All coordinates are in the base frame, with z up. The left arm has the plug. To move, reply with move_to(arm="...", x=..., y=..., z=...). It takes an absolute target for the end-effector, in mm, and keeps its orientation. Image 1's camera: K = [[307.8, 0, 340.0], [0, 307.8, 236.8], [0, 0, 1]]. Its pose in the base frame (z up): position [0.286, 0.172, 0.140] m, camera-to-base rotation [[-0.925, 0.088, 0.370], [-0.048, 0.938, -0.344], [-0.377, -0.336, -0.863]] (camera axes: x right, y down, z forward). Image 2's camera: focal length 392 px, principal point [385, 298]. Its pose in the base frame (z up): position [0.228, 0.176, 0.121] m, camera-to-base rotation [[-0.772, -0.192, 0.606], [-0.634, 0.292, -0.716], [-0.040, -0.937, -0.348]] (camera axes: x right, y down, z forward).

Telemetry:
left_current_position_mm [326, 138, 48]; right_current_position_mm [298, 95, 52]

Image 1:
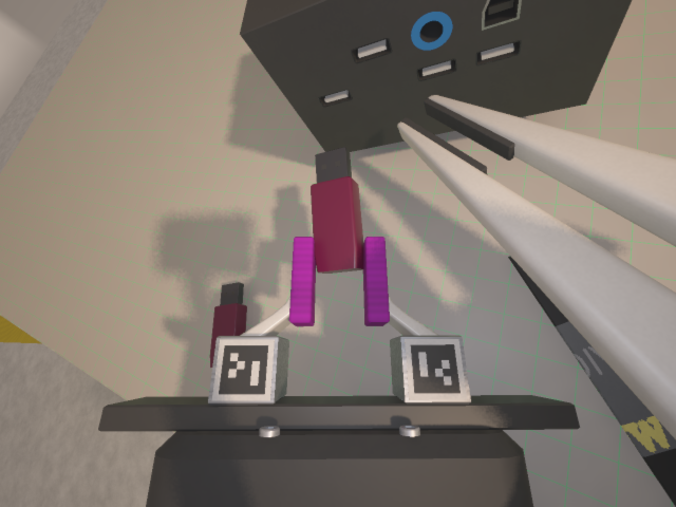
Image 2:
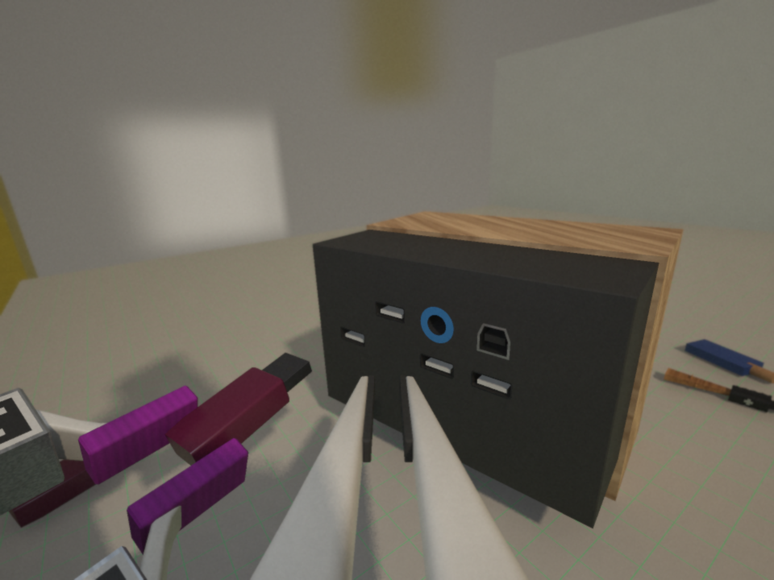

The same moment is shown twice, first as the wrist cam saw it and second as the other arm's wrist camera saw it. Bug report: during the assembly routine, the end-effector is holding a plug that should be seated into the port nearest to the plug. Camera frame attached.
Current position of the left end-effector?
[326, 138, 48]
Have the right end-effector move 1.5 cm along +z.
move_to(arm="right", x=298, y=95, z=67)
